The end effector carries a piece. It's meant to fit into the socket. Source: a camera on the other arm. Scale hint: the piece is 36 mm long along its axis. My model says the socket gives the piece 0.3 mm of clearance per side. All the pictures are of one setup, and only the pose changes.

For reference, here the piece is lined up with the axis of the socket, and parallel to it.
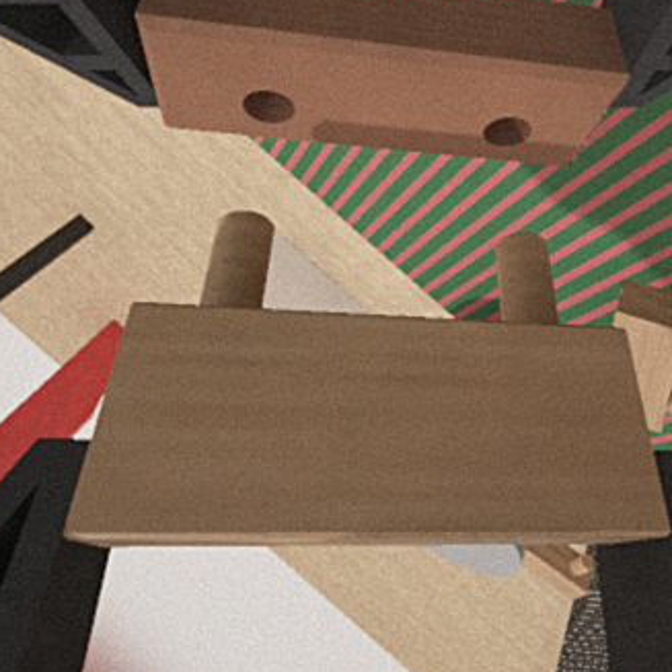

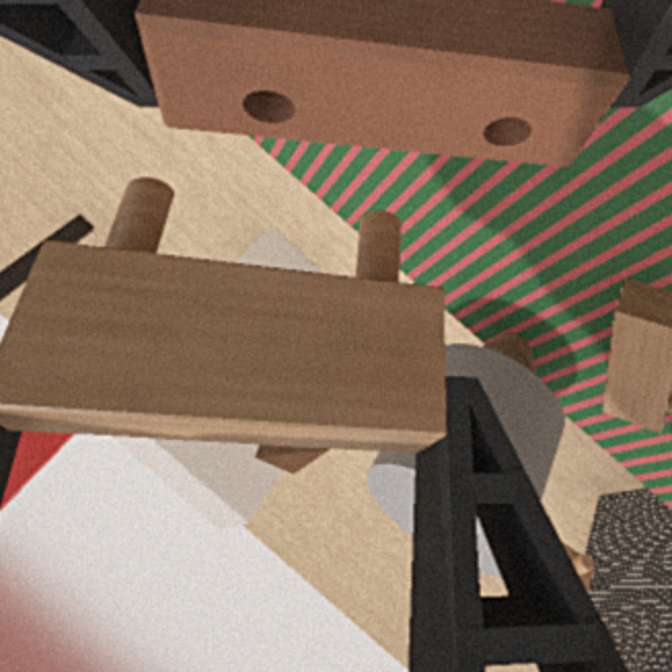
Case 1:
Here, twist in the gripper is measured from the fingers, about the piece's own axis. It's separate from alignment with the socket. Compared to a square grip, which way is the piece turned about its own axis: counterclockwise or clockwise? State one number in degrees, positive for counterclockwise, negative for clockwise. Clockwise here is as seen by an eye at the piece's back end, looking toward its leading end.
-2.0
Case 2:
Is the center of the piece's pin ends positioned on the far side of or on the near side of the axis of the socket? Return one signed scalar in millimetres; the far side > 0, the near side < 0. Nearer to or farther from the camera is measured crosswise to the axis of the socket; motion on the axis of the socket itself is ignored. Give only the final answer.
17.9
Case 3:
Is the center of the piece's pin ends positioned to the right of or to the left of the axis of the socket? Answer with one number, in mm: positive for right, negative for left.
-18.6
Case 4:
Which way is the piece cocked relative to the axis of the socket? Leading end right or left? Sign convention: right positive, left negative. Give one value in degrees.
1.2
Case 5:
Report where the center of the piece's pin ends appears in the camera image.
(271, 203)

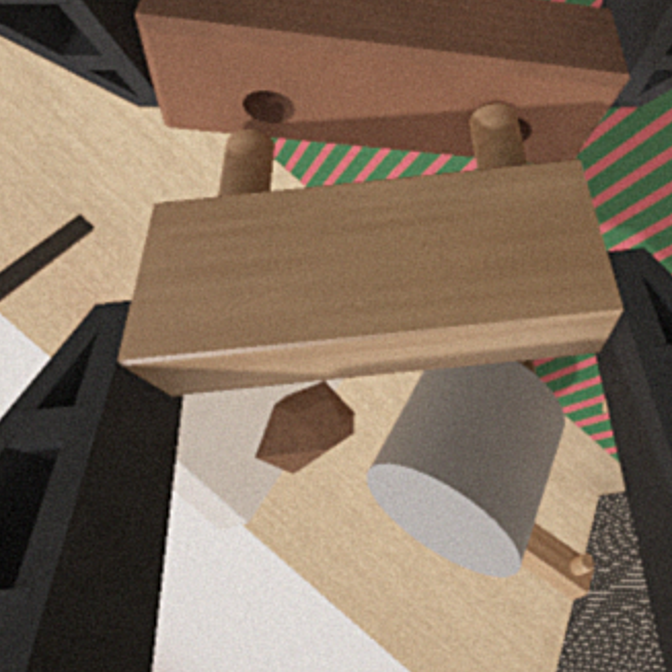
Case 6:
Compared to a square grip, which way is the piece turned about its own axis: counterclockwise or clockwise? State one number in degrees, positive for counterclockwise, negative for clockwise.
0.0
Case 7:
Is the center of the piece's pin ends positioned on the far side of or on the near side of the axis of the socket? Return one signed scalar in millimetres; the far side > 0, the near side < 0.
0.3
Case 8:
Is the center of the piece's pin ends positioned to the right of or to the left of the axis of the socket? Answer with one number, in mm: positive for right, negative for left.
-3.2
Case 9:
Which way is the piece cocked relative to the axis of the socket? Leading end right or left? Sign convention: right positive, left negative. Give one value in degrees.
-3.8
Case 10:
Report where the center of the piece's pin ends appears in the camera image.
(371, 128)

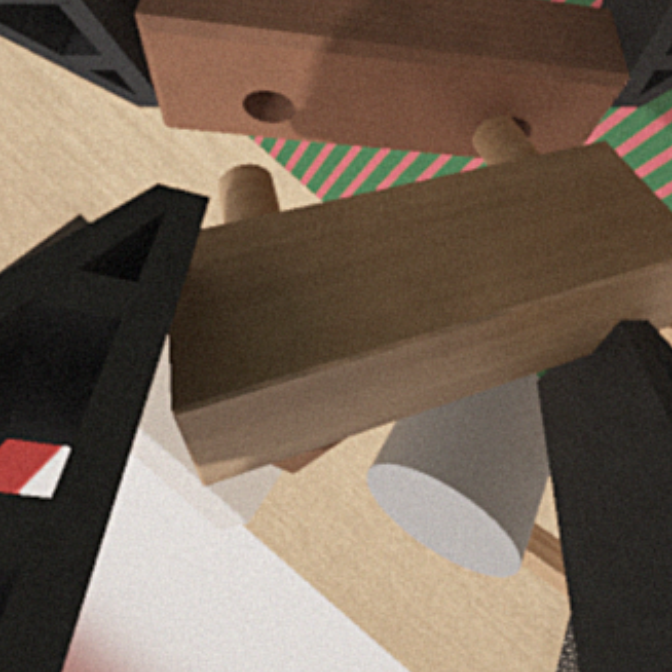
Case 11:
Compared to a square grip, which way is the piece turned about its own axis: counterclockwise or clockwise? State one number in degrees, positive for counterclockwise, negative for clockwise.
24.3
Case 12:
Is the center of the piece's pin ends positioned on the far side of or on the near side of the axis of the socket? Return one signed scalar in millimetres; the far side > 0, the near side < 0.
-1.4
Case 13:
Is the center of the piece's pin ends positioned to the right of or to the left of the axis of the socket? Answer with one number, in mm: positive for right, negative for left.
-2.1
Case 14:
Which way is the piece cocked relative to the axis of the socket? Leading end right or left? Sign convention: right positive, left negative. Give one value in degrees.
-18.5
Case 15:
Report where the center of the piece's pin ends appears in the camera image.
(377, 155)

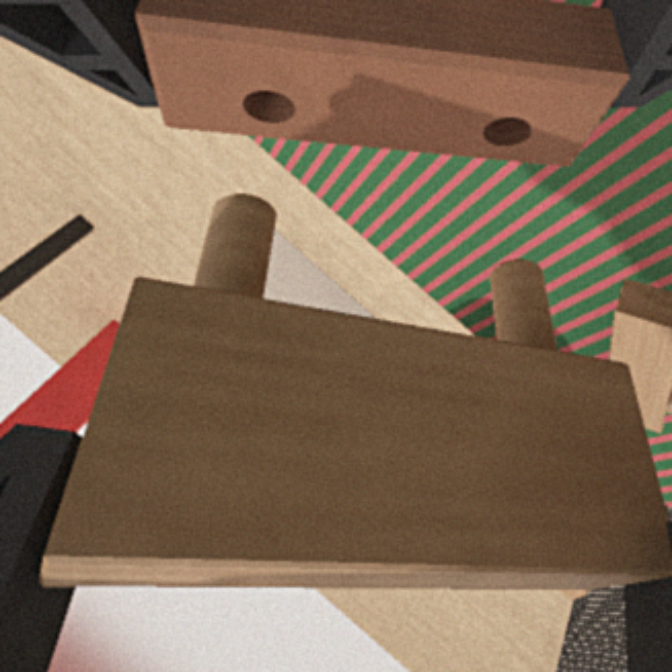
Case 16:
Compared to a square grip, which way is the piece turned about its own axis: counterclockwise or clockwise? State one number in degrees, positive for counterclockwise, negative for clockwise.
-15.3
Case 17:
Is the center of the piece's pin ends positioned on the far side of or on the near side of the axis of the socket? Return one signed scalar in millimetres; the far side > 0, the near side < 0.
-3.8
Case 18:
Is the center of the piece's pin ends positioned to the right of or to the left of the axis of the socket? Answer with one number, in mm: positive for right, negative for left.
0.5
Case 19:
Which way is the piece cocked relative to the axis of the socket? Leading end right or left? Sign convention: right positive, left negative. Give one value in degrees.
-0.8
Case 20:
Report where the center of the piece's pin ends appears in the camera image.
(392, 242)

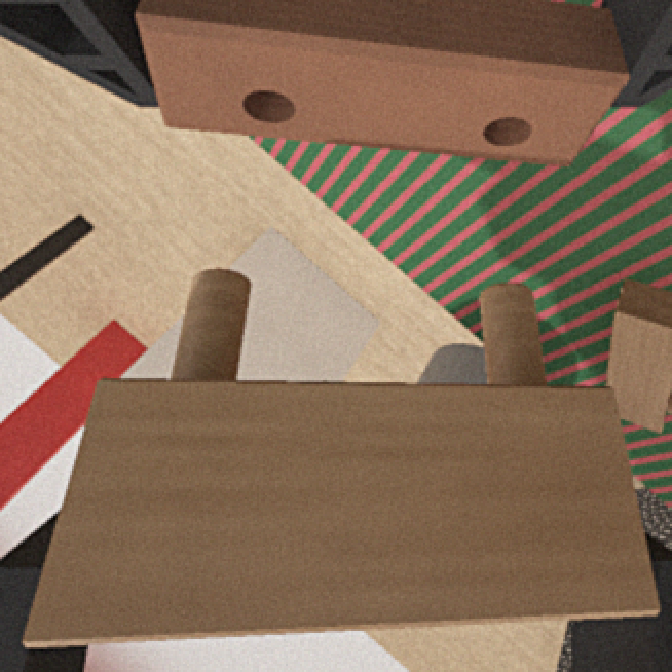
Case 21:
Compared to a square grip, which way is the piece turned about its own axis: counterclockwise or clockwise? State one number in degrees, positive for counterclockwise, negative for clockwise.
0.0
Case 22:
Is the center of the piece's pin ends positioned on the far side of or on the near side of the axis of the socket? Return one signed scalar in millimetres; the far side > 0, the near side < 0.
2.5
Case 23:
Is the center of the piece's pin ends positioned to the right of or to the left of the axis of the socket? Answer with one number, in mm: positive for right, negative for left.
-2.4
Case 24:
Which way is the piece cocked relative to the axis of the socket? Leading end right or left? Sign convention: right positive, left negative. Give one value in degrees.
-1.0
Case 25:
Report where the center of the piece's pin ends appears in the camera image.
(370, 285)

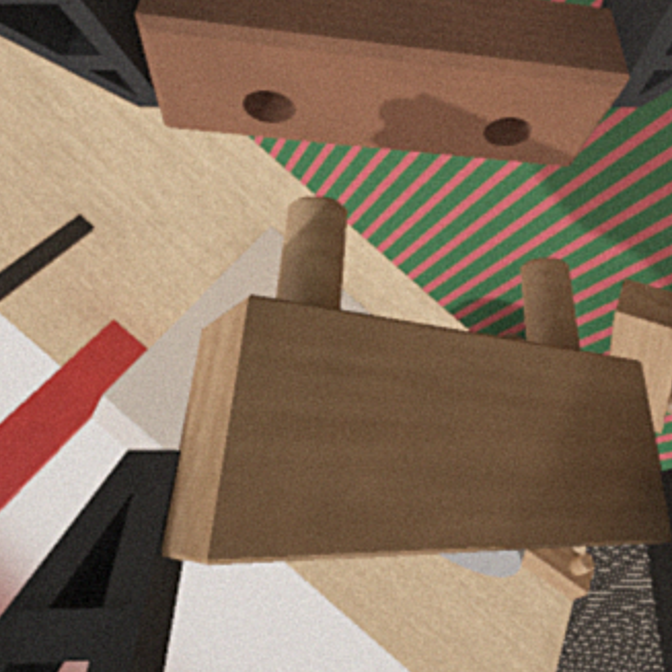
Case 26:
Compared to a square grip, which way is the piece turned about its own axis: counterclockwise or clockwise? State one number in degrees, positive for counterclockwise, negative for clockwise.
-23.3
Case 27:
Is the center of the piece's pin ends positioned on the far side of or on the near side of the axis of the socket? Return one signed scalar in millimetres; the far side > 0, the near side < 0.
0.9
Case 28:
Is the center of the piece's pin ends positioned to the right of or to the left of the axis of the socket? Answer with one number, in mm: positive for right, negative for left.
7.8
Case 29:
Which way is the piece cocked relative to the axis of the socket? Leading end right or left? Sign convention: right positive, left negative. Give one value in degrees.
0.5
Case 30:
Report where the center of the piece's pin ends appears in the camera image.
(443, 238)

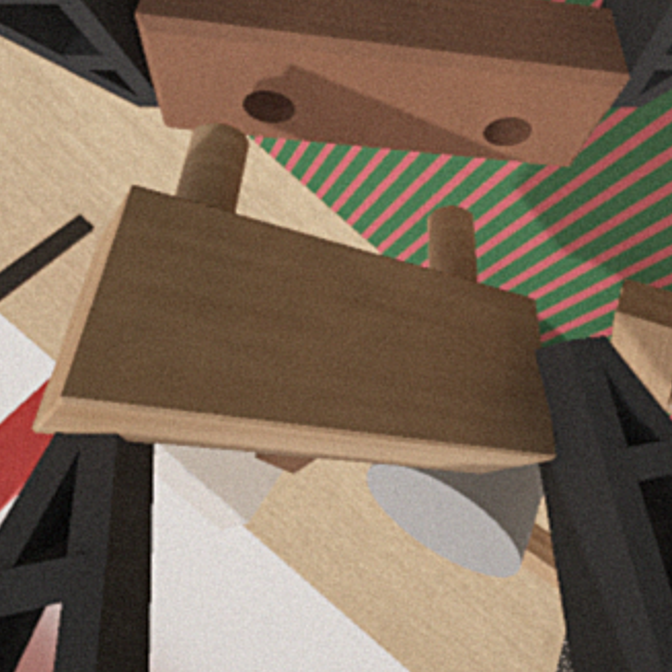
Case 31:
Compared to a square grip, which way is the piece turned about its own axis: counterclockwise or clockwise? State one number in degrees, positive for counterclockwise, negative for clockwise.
-26.1
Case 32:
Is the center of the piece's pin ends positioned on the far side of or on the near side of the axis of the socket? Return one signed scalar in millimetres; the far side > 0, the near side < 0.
0.8
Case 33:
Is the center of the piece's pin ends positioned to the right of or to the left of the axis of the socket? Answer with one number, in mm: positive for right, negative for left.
-6.4
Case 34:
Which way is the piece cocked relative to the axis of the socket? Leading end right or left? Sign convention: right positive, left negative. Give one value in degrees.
0.0
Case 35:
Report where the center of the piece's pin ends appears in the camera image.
(347, 180)
